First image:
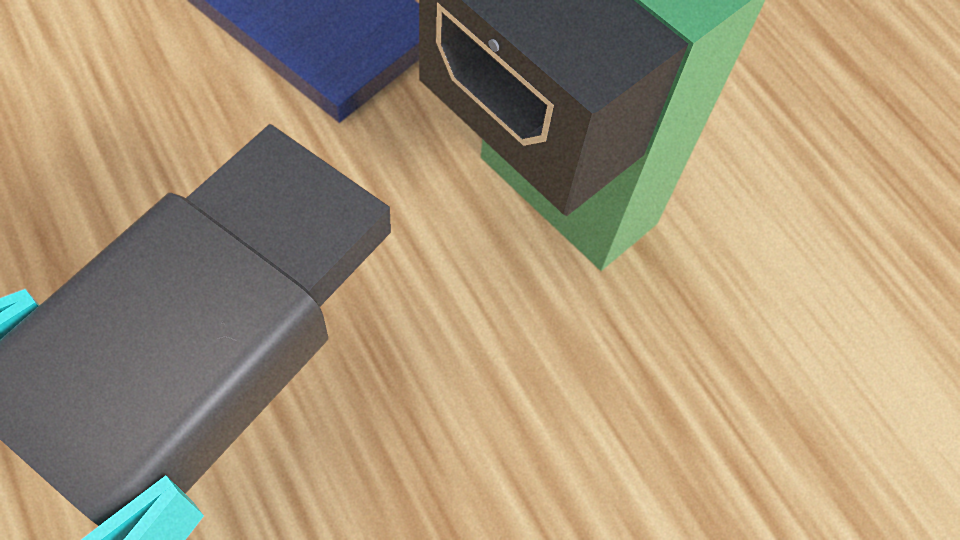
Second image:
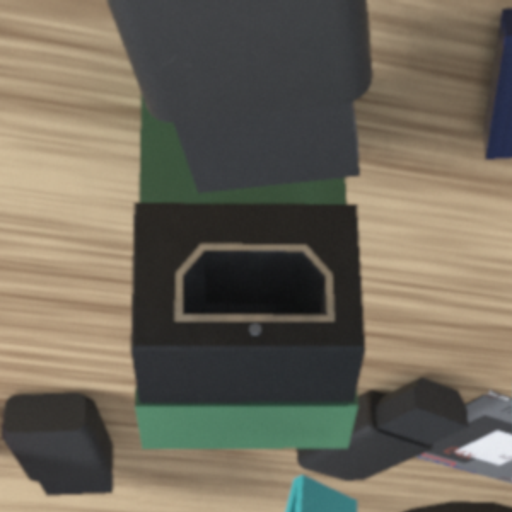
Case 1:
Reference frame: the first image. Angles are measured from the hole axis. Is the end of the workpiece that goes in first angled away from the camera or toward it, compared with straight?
away

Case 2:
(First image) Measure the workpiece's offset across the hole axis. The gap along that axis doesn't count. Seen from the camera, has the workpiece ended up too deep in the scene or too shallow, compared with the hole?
Too deep

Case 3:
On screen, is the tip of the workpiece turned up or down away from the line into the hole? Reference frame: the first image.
up
